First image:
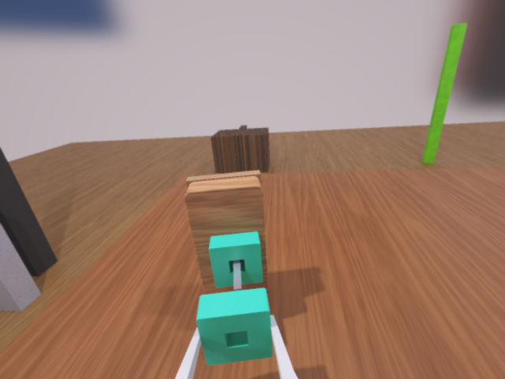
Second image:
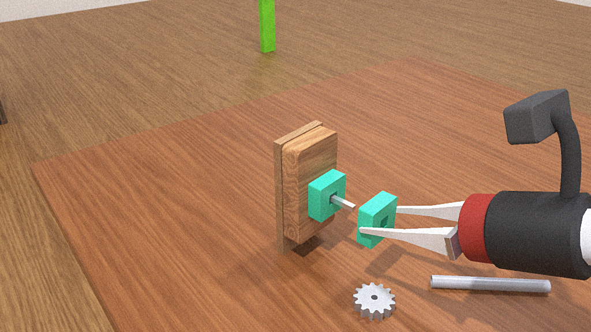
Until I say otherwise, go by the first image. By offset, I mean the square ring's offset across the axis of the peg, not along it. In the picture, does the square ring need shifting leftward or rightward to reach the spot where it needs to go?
It needs shifting rightward.
